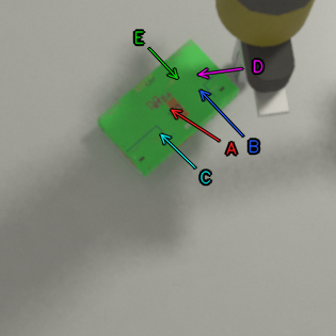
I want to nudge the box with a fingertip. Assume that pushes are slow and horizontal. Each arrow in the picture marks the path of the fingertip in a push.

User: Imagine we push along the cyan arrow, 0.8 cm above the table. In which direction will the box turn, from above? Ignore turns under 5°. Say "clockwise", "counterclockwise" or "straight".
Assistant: clockwise
